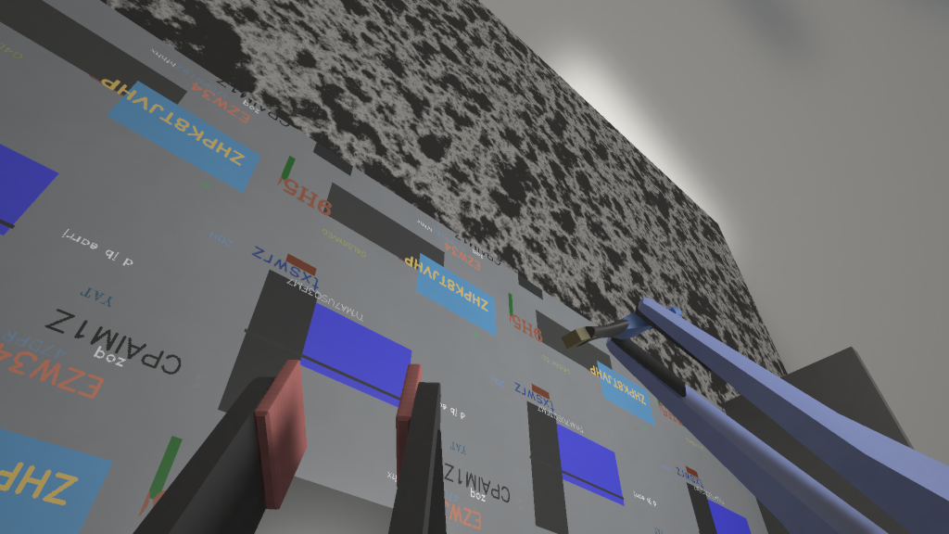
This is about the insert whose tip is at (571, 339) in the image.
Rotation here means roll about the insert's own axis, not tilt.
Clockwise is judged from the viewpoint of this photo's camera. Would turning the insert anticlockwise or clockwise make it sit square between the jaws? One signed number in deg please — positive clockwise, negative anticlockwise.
-18
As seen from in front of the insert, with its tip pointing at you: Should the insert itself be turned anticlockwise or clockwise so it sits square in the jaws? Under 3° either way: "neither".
anticlockwise
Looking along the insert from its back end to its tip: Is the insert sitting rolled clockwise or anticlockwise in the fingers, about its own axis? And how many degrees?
18° anticlockwise
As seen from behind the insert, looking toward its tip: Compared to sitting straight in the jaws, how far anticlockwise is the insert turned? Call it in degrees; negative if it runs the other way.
18
